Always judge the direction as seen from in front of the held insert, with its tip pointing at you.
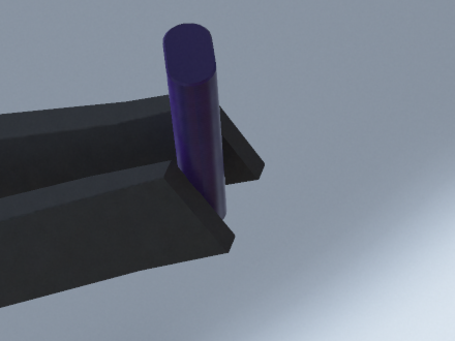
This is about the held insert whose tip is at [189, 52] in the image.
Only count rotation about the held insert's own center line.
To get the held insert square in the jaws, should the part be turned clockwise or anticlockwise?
Clockwise
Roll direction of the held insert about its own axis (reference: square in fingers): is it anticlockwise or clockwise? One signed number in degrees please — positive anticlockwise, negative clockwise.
+25.5
